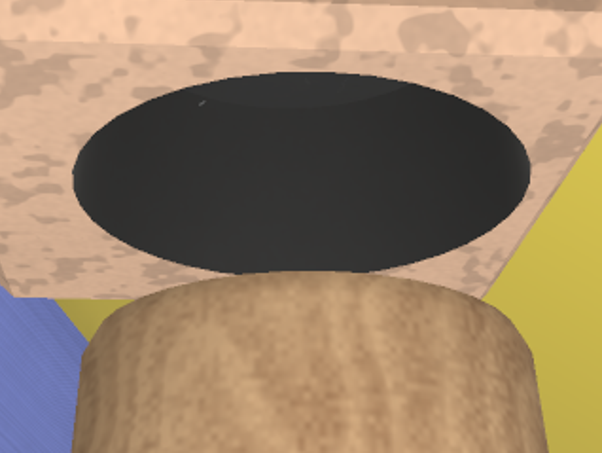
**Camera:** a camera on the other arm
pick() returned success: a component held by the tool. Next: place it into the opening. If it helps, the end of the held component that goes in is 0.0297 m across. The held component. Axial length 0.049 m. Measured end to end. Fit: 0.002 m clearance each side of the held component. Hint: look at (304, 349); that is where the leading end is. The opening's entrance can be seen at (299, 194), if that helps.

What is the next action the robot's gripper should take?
It's lined up and straight, so slide it straight in.

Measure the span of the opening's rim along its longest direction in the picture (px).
457 px

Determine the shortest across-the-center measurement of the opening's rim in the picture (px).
205 px

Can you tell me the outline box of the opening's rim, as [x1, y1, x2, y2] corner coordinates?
[72, 72, 529, 277]

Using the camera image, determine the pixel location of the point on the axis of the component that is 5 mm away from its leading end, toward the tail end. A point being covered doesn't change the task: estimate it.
(306, 428)

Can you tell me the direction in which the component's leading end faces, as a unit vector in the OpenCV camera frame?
[0.01, -0.80, 0.60]

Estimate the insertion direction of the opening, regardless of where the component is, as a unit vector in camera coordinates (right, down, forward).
[0.01, -0.80, 0.60]

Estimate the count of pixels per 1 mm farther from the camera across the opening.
5.9

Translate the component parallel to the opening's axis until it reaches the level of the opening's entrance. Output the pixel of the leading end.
(299, 194)
